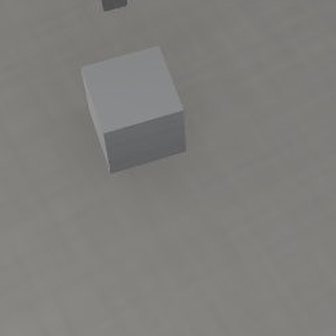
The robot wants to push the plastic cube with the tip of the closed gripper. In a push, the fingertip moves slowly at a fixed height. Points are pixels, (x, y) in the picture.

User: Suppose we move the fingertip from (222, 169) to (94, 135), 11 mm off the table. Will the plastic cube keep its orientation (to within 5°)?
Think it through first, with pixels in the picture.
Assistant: In the picture, it goes mostly left.
The center of mass is at (134, 110).
The push's line passes below the center of mass.
Pushing left, below the center of mass, turns it clockwise.
Answer: No.
